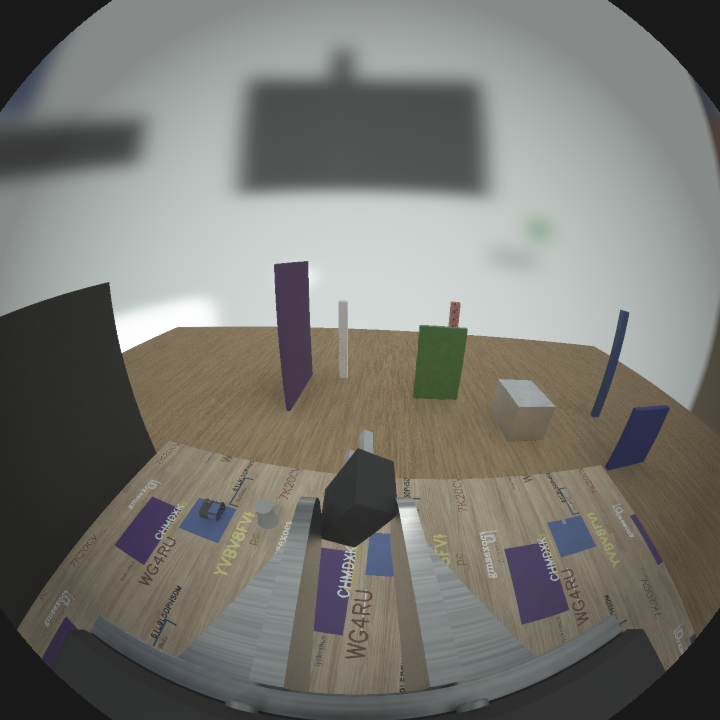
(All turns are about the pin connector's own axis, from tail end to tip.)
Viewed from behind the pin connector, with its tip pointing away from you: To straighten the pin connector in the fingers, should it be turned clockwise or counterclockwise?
counterclockwise
